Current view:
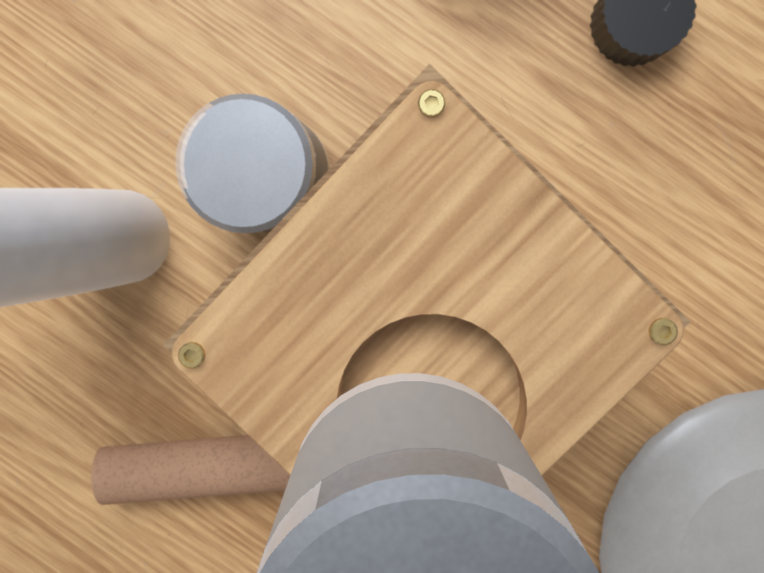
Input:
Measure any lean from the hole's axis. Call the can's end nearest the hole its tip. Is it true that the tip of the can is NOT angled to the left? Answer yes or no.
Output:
no
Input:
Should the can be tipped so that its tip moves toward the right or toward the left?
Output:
Its tip should move toward the right.
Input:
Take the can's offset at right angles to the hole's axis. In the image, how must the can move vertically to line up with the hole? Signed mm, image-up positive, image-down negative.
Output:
+0.6 mm
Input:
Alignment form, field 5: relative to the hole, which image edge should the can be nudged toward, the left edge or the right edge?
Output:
Right edge
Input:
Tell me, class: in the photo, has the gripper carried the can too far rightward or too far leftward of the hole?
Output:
It has carried it too far leftward.
